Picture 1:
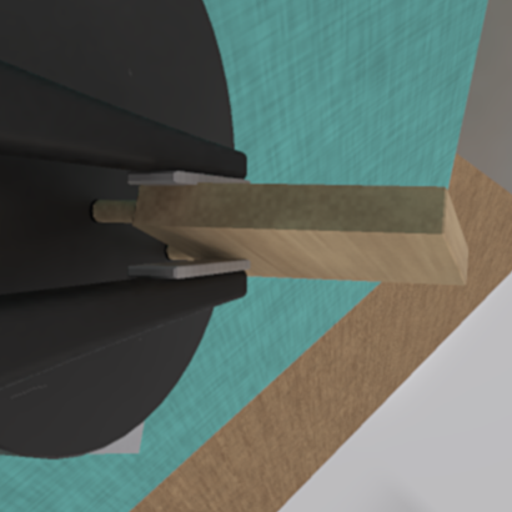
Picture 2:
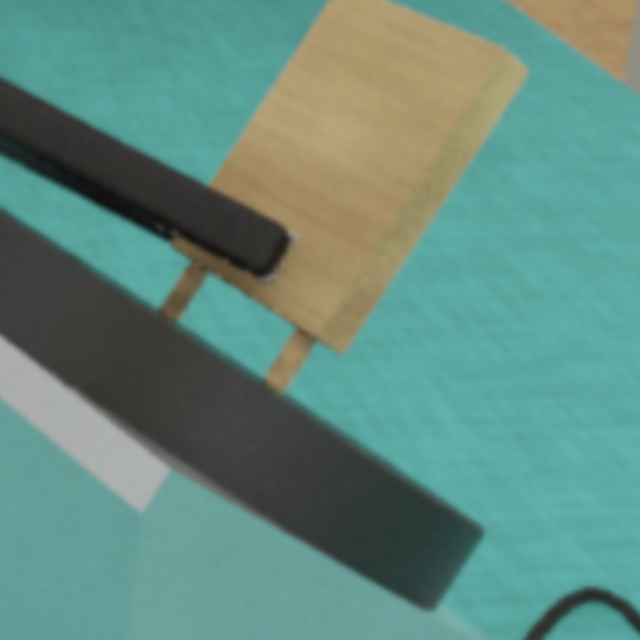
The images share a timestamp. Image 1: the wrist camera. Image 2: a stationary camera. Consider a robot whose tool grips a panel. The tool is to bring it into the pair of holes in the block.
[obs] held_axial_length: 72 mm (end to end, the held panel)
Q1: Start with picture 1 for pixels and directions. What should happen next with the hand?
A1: It's lined up and straight, so slide it straight in.

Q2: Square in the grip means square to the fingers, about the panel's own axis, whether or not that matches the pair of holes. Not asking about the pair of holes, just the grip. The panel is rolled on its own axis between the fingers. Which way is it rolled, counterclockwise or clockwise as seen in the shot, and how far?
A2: Clockwise, 17°

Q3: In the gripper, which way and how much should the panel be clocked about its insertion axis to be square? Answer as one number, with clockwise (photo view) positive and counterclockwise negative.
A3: -17°
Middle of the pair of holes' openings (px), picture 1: (136,232)
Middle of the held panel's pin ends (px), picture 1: (137,232)
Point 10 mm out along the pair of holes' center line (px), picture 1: (177,233)
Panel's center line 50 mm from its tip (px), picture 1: (353,238)
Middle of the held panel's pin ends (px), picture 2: (217,351)
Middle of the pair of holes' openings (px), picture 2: (216,351)
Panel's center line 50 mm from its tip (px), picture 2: (365,126)
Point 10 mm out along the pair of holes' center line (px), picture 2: (246,307)
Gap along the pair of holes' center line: 0.2 mm
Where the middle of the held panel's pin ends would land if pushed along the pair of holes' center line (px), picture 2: (217,352)
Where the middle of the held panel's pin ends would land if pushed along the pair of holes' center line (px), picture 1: (136,232)
